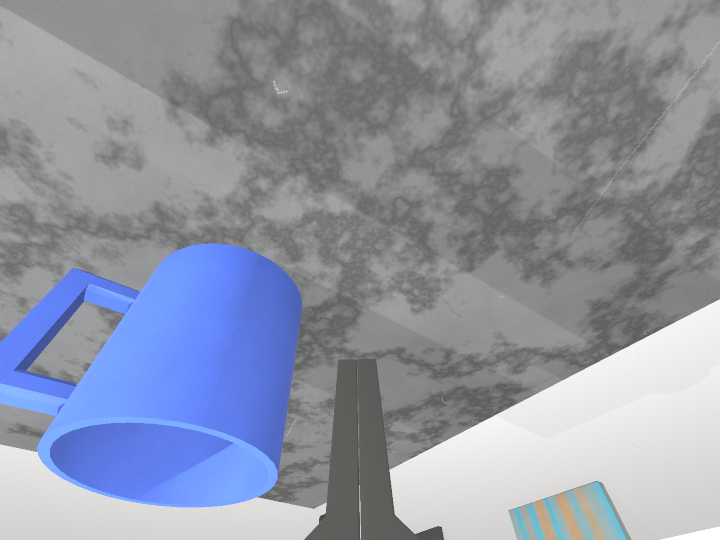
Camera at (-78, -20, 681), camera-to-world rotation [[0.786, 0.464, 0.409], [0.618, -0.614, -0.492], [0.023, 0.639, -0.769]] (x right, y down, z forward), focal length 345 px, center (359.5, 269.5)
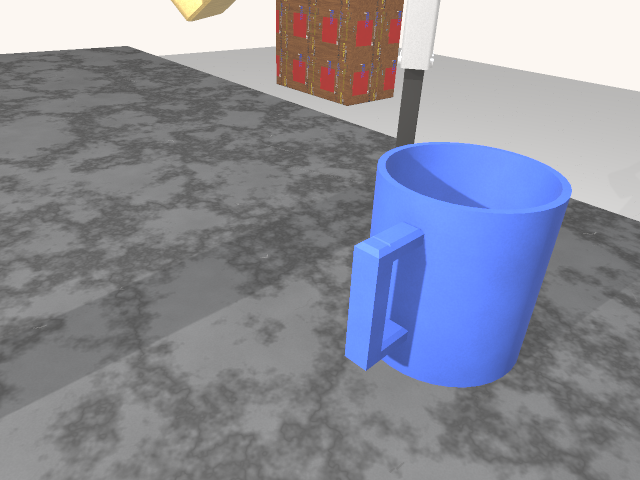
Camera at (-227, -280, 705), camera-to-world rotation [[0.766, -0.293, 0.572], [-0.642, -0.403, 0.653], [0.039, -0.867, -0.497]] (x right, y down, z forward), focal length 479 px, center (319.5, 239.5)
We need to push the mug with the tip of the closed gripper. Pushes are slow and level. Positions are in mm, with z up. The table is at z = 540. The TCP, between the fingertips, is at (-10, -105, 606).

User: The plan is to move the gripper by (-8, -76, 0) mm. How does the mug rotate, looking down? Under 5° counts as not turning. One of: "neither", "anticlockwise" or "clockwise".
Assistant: clockwise

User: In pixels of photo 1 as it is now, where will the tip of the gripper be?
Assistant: (243, 438)

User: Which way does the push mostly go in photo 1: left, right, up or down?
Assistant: left

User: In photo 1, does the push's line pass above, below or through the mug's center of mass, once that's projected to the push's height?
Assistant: Below it

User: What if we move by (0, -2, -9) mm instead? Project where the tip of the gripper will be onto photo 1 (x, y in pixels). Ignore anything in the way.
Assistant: (353, 350)

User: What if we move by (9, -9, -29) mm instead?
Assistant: (359, 330)

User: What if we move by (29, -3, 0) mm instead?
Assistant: (409, 395)
